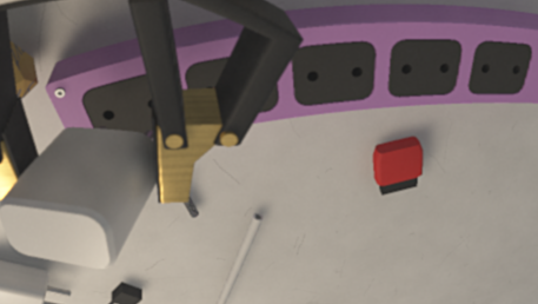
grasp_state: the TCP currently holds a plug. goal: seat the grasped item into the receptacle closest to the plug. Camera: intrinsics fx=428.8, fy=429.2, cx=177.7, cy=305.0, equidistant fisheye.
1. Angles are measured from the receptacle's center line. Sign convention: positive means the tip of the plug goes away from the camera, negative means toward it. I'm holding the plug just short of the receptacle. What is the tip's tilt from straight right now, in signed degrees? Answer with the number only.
2
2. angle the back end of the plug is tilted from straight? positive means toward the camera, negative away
+2°
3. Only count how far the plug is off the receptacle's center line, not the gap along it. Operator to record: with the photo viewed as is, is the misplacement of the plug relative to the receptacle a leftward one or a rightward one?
Leftward
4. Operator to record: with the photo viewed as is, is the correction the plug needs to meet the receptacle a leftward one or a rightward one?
Rightward
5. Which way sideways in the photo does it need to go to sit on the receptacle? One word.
right
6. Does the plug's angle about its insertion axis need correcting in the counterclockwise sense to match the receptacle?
Yes.
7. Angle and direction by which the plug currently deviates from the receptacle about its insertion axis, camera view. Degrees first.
12° clockwise
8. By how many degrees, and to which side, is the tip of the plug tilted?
19° to the right
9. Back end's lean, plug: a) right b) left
b
